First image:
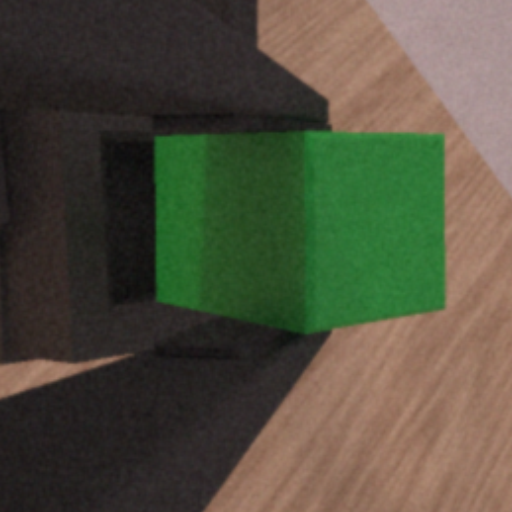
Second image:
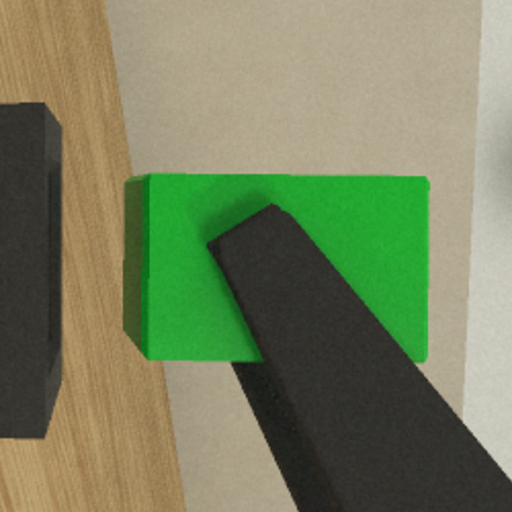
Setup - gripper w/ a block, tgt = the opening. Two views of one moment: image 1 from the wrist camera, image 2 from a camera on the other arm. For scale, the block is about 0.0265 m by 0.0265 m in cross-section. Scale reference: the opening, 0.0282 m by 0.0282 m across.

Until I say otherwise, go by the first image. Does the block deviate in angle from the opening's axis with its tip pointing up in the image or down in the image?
Up
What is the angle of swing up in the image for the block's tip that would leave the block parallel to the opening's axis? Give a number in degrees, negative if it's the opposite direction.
-6
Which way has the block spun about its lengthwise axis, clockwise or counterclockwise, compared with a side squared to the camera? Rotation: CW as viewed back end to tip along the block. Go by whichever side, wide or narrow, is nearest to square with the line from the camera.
Counterclockwise
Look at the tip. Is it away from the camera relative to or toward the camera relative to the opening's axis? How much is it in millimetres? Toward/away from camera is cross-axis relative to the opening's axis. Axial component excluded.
Away, 0.1 mm
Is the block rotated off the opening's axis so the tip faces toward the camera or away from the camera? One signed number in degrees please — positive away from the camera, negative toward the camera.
1
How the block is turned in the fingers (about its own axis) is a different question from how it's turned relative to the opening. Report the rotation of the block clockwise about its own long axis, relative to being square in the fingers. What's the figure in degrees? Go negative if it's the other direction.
0
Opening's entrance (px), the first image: (185, 218)
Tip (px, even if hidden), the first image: (223, 214)
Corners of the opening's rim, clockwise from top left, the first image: (108, 140), (245, 140), (255, 288), (117, 305)
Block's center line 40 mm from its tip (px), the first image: (381, 226)
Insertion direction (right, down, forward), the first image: [-0.69, 0.09, 0.72]
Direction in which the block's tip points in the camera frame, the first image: [-0.69, -0.01, 0.73]
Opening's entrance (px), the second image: (55, 260)
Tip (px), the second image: (131, 260)
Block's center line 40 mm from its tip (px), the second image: (390, 263)
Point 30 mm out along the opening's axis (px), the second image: (250, 262)
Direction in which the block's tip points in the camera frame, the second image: [-1.00, -0.01, 0.02]
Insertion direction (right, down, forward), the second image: [-0.99, 0.00, 0.11]
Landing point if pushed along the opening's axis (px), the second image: (55, 260)
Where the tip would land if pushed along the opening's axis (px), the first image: (186, 218)
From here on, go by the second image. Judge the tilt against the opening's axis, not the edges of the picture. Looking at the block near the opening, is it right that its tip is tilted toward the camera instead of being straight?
Yes
